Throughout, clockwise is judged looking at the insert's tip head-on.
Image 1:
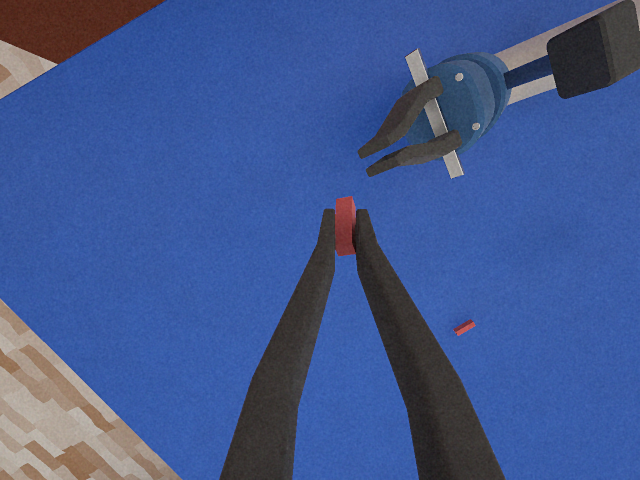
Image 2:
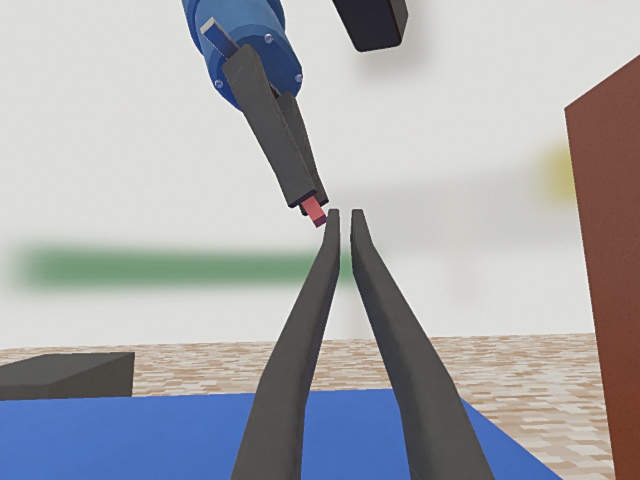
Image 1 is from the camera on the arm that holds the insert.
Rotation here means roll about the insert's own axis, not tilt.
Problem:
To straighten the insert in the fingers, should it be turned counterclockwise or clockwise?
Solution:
counterclockwise
